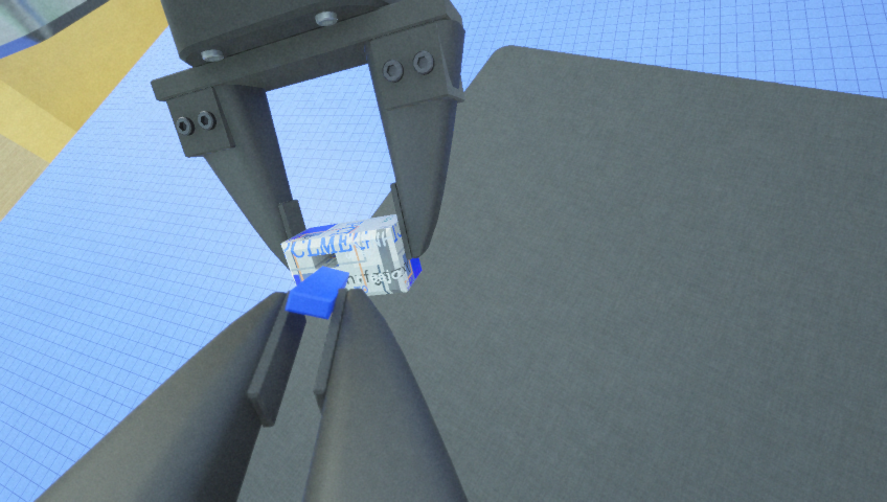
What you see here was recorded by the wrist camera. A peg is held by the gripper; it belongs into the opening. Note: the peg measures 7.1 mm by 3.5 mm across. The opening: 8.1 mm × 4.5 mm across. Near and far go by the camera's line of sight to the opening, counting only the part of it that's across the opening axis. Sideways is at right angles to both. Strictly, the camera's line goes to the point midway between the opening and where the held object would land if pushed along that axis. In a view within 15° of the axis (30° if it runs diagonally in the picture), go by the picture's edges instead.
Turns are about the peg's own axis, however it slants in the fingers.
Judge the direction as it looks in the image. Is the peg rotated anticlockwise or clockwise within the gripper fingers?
Clockwise

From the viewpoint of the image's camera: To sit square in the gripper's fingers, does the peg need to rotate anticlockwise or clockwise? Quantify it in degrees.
17° anticlockwise
